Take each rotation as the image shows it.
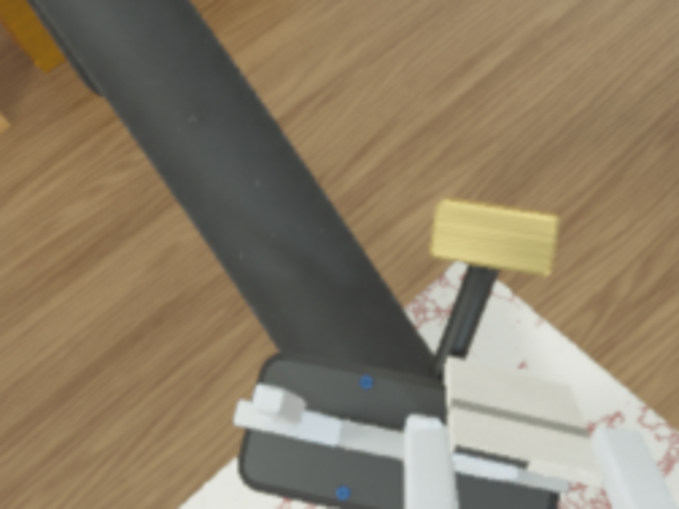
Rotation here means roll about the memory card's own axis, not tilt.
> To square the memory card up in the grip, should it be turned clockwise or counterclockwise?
counterclockwise
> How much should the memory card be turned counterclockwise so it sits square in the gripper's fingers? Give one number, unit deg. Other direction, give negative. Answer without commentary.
13
